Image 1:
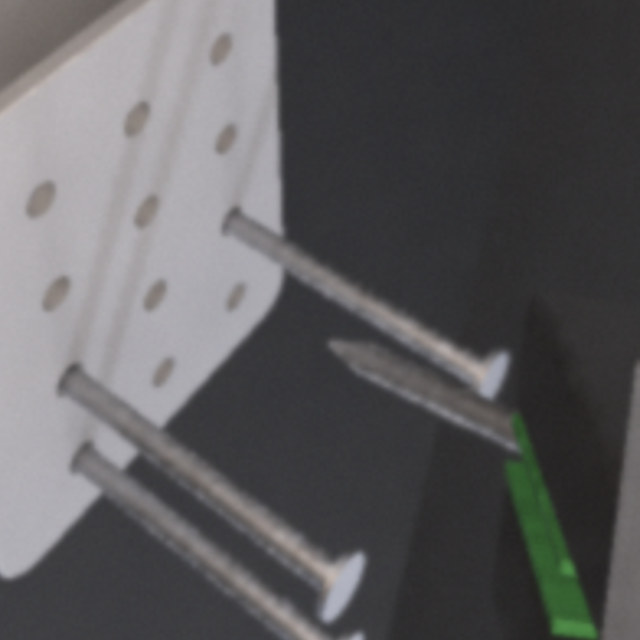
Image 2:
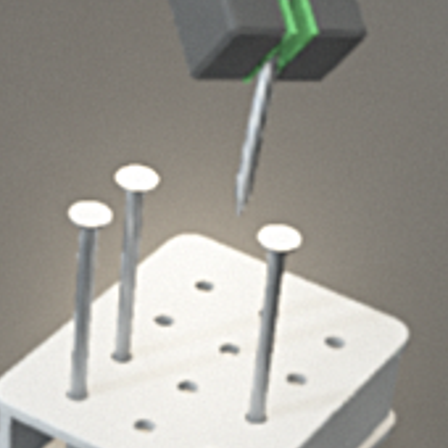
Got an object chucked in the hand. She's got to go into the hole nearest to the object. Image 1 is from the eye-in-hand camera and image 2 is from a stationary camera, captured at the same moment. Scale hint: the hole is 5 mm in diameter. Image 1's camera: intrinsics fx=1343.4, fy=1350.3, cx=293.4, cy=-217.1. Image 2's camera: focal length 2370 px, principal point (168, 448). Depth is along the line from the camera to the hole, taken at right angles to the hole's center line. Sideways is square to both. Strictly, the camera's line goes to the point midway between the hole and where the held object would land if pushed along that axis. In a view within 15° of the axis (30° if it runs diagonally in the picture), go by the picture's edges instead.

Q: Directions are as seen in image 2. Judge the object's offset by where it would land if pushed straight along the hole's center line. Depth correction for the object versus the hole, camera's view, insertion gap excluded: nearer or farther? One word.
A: nearer
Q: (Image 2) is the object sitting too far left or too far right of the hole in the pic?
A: too far left
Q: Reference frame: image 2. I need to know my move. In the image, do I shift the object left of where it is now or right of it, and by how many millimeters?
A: Right of it, 1.6 mm
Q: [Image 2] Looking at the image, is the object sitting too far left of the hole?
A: Yes
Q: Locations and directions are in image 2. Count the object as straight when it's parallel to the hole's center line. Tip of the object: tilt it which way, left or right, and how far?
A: 5° to the right
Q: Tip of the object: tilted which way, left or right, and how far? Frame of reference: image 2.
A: 5° to the left
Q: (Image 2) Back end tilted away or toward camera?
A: away
